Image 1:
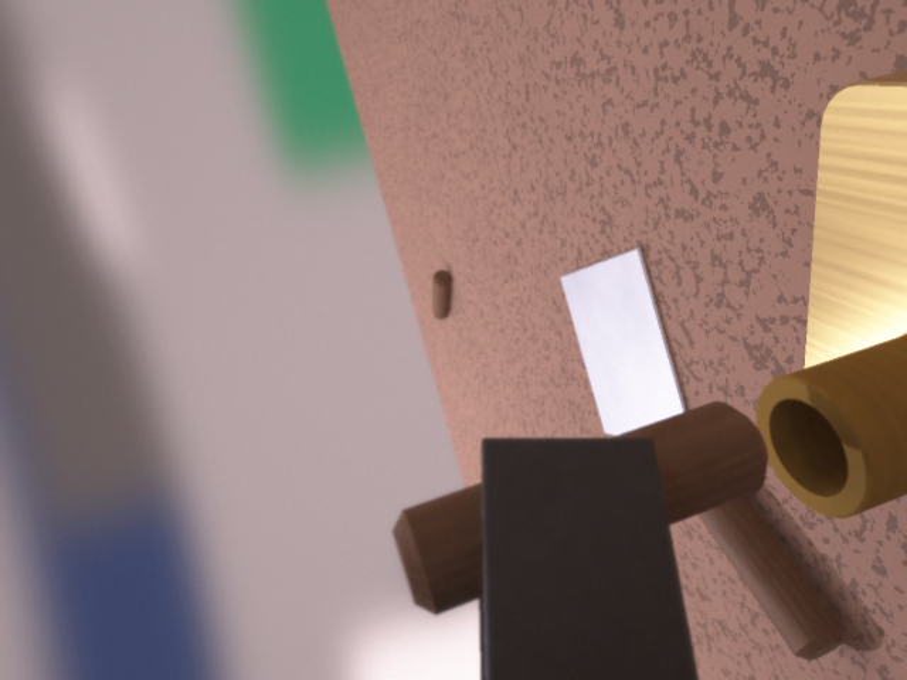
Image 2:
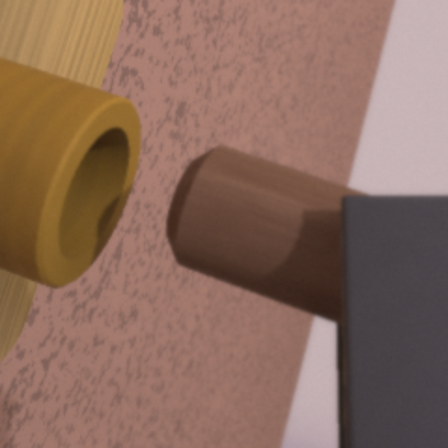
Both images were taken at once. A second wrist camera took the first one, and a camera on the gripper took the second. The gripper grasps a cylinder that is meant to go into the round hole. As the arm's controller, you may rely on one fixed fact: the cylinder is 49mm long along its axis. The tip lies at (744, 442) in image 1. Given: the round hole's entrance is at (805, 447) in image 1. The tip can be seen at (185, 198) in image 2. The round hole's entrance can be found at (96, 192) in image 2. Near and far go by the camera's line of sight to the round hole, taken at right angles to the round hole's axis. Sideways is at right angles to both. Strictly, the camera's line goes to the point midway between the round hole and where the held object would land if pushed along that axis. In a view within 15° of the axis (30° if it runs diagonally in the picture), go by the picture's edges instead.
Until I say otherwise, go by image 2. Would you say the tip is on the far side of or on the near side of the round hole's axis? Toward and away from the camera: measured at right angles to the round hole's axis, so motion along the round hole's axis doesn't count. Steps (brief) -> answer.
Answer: Image 2: tip at (185, 198), round hole at (96, 192)
Image 1: tip at (744, 442), round hole at (805, 447)
Let g be the gap along the axis, d the offset away from image 2's camera, and s the offset downward in image 2
s ≈ -2.4 mm
In image 2 it looks 8.8 mm out along the axis: 0.93 g + 0.37 d + 0.01 s = 8.8
In image 1 it looks 6.6 mm out along the axis: 0.82 g - 0.47 d - 0.33 s = 6.6
Solving: g = 8.5 mm, d = 2.5 mm
Answer: Far side
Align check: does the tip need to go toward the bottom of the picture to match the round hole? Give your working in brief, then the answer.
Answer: Tip at (185, 198), round hole at (96, 192)
Gap along the axis ≈ 8.5 mm
Pushed straight in, it lands at (112, 173)
Its miss has a component of 23.7 px toward the top of the picture
Scale that way ≈ 9.78 px/mm
Offset = 23.7 / 9.78 = 2.4 mm
Answer: Yes
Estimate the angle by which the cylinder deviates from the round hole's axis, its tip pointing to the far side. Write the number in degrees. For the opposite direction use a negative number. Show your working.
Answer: Tip at (185, 198)
10 mm back along its center line: (274, 230)
If it were straight, that would be at (274, 229)
The difference has a component of 0.0 px to the near side
At about 1.7 px/mm, that's 0.0 / 1.7 = 0.0 mm
Its back end leans asin(0.0 / 10) = 0° that way
Answer: 0
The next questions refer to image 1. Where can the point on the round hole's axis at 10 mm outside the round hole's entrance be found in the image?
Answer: (744, 470)
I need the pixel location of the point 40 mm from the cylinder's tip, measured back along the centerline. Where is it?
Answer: (472, 541)
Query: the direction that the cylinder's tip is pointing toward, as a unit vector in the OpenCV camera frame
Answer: [0.94, -0.28, 0.20]
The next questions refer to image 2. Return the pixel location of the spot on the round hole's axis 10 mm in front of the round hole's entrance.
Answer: (184, 223)
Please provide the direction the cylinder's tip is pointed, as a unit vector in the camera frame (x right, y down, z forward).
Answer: [-0.94, -0.29, 0.20]
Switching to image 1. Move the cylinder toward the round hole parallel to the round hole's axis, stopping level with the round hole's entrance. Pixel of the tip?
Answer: (796, 423)
